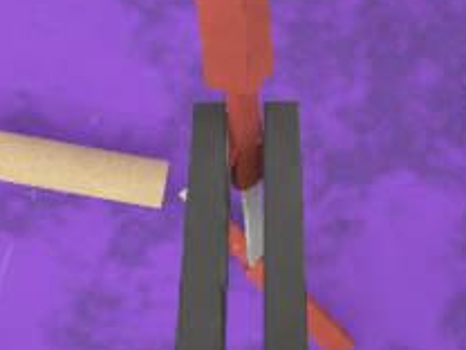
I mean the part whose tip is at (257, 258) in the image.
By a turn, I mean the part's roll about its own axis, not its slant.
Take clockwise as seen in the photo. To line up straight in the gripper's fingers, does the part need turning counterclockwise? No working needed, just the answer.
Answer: yes

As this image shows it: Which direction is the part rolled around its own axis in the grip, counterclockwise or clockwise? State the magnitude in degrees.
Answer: clockwise, 26°

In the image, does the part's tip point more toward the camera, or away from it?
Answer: away

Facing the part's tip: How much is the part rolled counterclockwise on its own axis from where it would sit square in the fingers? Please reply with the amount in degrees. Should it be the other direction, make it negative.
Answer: 26

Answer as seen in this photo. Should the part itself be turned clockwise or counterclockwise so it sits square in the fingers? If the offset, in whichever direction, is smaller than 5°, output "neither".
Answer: counterclockwise
